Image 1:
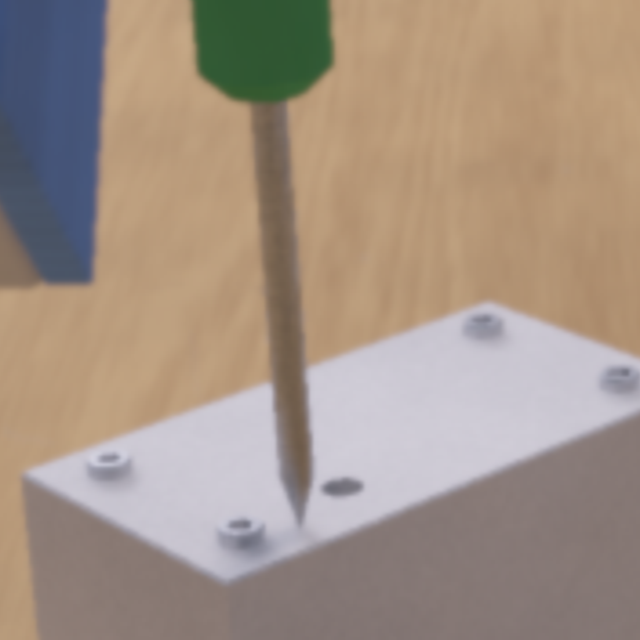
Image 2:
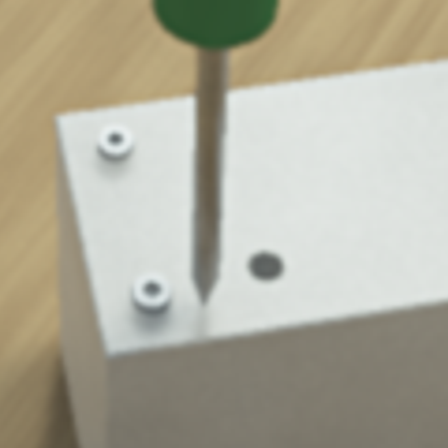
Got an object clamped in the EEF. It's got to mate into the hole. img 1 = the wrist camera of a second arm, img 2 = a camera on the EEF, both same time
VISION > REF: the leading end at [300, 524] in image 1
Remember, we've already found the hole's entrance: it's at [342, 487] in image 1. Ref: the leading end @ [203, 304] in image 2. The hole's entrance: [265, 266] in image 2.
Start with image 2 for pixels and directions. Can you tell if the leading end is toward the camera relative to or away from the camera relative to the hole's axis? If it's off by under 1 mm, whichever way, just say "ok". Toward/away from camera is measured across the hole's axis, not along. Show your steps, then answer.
Image 2: leading end at [203, 304], hole at [265, 266]
Image 1: leading end at [300, 524], hole at [342, 487]
Let g be the gap along the axis, d the offset away from image 2's camera, and s the offset to the right in image 2
s ≈ -5.7 mm
In image 2 it looks -4.0 mm out along the axis: 0.62 g + 0.78 d + 0.02 s = -4.0
In image 1 it looks -2.7 mm out along the axis: 0.91 g + 0.4 d + 0.15 s = -2.7
Solving: g = 0.2 mm, d = -5.2 mm
Answer: Toward

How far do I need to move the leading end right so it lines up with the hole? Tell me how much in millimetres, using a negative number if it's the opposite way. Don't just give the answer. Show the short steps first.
Leading end at [203, 304], hole at [265, 266]
Gap along the axis ≈ 0.2 mm
Pushed straight in, it lands at [203, 305]
Its miss has a component of 60.0 px left
Scale that way ≈ 10.46 px/mm
Offset = 60.0 / 10.46 = 5.7 mm
Answer: +5.7
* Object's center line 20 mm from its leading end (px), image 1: [283, 296]
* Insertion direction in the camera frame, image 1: [0.04, 0.95, 0.30]
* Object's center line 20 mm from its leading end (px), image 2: [209, 160]
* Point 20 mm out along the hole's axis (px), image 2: [275, 122]
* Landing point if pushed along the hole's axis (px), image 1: [300, 526]
